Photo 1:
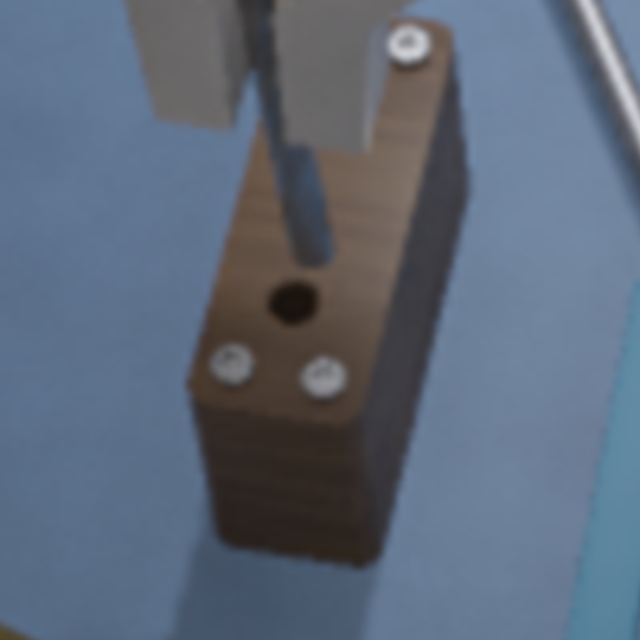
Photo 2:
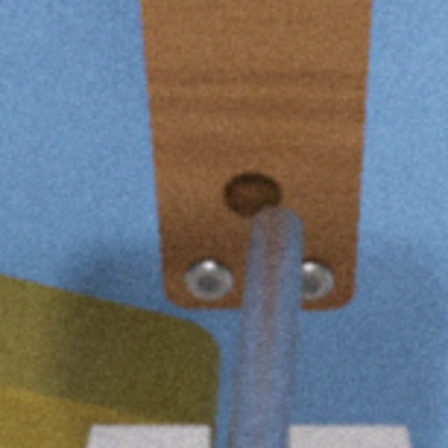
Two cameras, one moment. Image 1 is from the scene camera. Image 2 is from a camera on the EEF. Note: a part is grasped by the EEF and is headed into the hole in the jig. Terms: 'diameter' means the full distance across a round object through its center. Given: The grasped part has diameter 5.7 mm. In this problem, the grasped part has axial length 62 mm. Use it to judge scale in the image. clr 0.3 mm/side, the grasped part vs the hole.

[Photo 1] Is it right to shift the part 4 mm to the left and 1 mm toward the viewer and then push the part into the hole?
Yes. It's already straight, so go ahead.
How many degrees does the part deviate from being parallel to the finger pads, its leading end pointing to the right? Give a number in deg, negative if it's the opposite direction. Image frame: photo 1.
4
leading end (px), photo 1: (313, 251)
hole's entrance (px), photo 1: (293, 301)
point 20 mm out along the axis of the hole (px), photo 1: (279, 214)
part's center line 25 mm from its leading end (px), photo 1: (289, 137)
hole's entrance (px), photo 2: (251, 198)
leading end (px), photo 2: (276, 229)
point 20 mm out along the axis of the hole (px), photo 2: (247, 318)
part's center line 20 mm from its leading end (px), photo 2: (266, 359)
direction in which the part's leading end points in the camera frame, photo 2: [0.06, -0.73, 0.68]
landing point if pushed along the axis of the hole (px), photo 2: (277, 180)
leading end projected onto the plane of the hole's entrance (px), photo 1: (319, 288)
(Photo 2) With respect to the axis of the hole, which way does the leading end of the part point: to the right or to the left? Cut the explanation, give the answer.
right
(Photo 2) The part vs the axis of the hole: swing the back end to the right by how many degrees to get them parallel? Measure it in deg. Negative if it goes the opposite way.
2
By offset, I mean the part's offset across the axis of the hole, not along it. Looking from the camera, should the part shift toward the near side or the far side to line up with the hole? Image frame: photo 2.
Far side
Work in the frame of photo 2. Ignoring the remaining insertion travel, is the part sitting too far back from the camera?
No.
